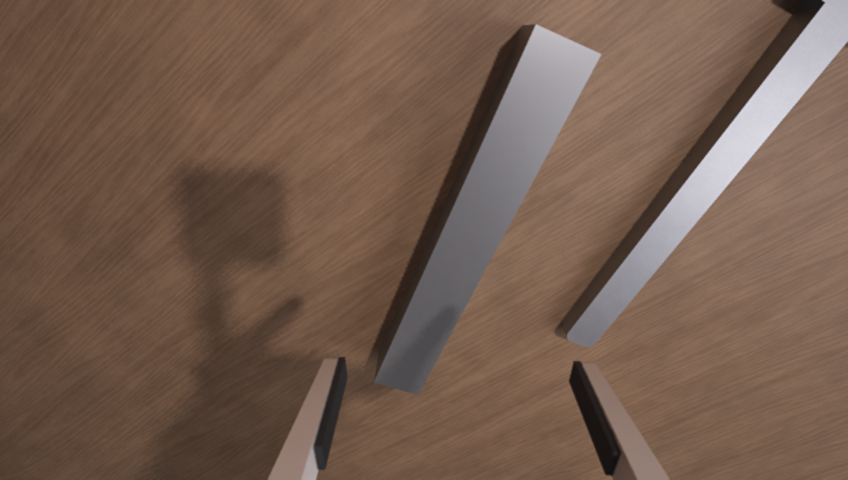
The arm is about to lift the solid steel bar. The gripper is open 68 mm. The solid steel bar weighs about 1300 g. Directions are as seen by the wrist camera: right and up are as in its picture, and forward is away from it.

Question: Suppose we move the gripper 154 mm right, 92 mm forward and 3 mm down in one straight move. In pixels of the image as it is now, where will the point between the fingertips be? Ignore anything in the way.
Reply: [731, 317]

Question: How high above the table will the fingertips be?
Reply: 32 mm

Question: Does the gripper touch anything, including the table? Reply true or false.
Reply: false
